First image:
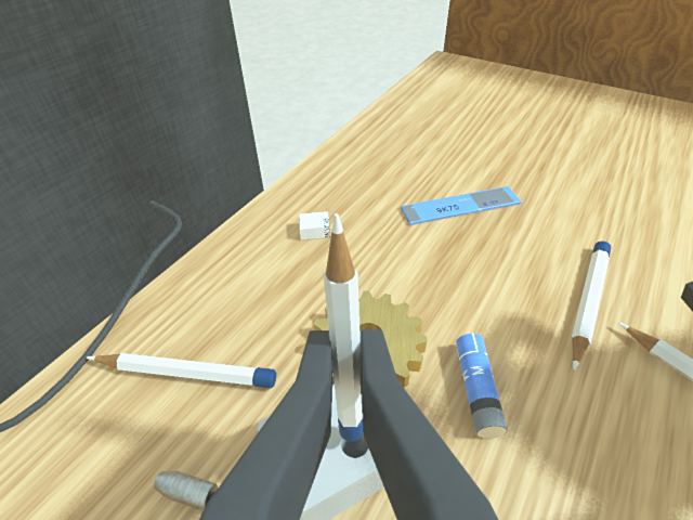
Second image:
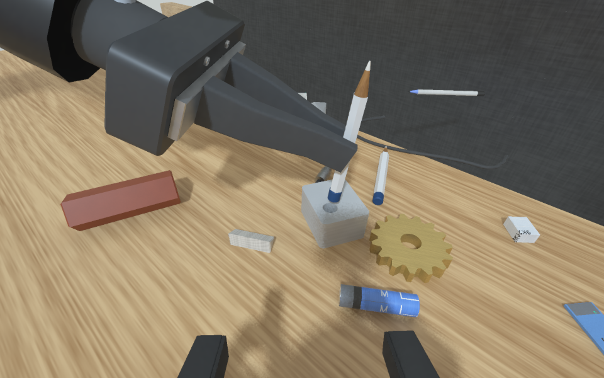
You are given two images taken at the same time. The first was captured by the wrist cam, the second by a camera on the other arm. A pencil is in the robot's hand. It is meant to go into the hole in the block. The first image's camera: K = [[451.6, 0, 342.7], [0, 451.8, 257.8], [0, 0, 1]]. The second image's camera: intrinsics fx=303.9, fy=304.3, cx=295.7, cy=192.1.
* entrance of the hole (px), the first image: [354, 443]
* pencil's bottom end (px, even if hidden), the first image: [351, 431]
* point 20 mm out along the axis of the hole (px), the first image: [354, 421]
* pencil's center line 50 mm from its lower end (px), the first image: [345, 349]
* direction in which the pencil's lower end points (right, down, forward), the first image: [0.05, 0.77, 0.63]
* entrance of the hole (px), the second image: [330, 207]
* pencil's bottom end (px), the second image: [333, 199]
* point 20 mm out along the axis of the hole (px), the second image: [332, 188]
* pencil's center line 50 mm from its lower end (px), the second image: [348, 143]
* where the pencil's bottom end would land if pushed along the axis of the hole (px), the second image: [332, 206]
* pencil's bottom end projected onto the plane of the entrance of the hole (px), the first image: [351, 439]

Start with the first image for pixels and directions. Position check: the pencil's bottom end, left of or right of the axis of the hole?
left

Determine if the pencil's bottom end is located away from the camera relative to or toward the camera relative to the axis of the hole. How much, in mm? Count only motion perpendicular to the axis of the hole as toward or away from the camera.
away, 1.7 mm

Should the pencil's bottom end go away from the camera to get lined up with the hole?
no

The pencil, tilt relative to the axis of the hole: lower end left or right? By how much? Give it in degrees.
right, 1°

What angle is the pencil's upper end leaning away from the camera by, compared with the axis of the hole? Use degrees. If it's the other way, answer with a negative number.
6

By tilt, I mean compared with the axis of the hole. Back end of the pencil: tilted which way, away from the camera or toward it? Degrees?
Away from the camera, 6°

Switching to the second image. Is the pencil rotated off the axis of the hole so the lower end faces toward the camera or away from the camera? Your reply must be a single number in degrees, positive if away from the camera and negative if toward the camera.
-1
